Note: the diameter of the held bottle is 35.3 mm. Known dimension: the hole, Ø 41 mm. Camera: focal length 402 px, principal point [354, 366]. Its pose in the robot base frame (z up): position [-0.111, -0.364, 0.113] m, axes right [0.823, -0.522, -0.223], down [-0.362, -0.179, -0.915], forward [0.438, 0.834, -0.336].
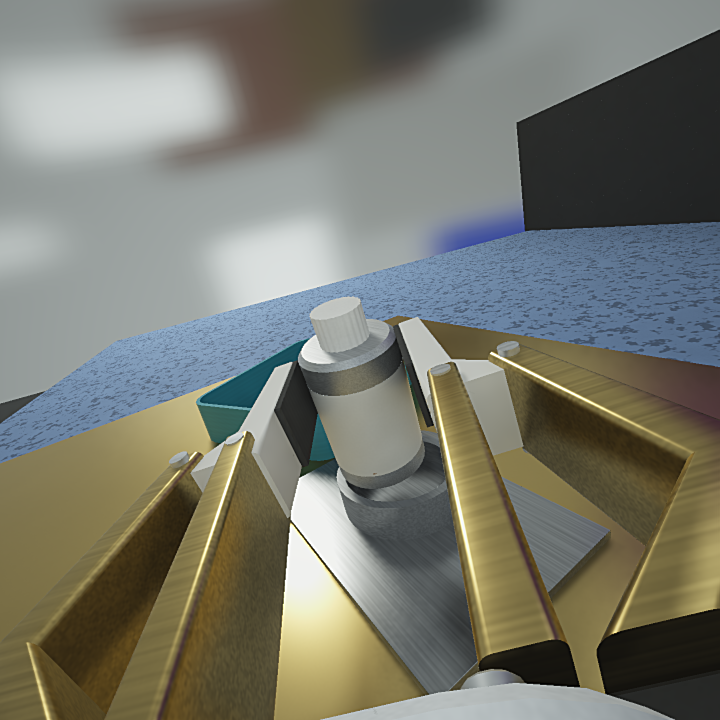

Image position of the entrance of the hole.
[398, 463]

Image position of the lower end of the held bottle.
[382, 458]

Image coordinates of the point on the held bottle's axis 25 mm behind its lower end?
[367, 410]

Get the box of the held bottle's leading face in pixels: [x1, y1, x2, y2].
[345, 433, 420, 488]

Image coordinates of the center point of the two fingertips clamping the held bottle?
[354, 367]

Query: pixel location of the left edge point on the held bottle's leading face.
[345, 468]

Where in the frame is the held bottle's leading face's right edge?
[419, 449]

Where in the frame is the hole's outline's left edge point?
[349, 474]

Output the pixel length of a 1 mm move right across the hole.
2.5

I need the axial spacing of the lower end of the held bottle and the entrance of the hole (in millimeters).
2.6

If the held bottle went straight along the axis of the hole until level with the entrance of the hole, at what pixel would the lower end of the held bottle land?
[383, 464]

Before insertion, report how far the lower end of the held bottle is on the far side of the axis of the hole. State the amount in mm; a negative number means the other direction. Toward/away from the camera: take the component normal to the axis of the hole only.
2.0

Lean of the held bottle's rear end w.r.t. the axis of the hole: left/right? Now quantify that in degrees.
3° left

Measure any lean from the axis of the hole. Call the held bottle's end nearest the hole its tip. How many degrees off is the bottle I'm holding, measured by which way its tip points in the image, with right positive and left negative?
3°

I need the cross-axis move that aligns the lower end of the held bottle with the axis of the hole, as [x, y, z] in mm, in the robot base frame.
[4.1, -4.6, 0.0]

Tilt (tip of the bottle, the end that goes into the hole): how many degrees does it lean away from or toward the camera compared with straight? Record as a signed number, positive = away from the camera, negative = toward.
8°

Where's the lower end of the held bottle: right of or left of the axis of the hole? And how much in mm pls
5.9 mm left

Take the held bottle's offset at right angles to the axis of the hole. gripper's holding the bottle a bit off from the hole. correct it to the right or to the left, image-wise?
to the right

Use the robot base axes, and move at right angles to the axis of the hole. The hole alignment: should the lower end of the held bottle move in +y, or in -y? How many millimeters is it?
4.6 mm -y

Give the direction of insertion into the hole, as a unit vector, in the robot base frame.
[0.00, 0.00, -1.00]
